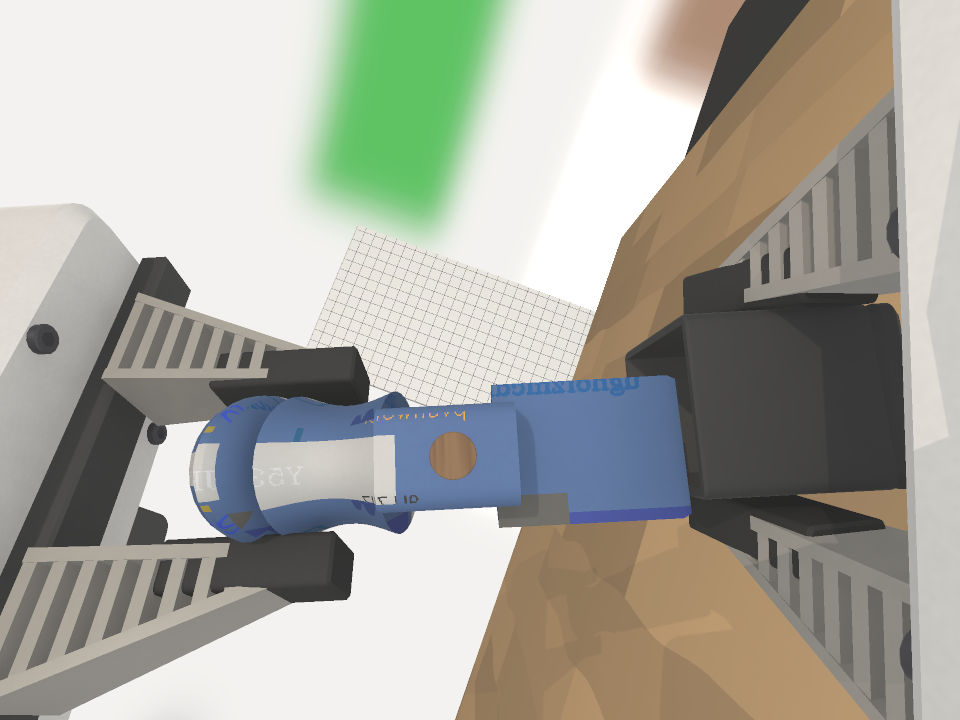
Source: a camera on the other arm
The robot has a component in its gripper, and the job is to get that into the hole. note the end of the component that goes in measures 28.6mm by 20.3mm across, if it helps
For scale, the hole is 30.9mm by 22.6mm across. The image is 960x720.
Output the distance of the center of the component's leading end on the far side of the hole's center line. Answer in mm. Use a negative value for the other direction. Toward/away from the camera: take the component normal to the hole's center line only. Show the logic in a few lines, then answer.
Tip at (654, 447), hole at (656, 411)
Gap along the axis ≈ 0.2 mm
Pushed straight in, it lands at (655, 447)
Its miss has a component of 4.5 px away from the camera
Scale that way ≈ 1.84 px/mm
Offset = 4.5 / 1.84 = 2.4 mm
Answer: 2.4
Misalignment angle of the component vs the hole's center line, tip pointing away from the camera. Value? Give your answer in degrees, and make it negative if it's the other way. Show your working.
If it were straight, the component would be seen about 73° from end-on
It's seen about 73° from end-on
Its tail end leans 73 - 73 = 0°
Answer: 0
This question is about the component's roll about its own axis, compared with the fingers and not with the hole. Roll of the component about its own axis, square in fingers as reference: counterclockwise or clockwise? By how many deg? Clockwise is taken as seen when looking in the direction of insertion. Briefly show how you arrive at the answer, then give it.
Across its tip, its midline runs from (648, 391) to (661, 506)
Square in the fingers, that would run from (642, 398) to (668, 502)
So it's rolled about 23° clockwise
Answer: Clockwise, 23°
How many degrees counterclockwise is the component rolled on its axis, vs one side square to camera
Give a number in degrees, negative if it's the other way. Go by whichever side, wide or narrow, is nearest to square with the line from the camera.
1
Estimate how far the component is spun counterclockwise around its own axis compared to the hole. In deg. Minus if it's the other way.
2
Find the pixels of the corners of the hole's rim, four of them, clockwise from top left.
(626, 359), (681, 324), (700, 488), (638, 475)
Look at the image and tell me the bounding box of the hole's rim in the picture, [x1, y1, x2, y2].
[626, 324, 700, 488]
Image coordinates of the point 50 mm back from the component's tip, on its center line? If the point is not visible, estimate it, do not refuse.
(362, 463)
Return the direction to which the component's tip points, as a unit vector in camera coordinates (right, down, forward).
[1.00, -0.06, -0.01]
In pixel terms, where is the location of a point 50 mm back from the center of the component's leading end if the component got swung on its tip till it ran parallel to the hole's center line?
(362, 463)
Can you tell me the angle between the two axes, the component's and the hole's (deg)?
0°
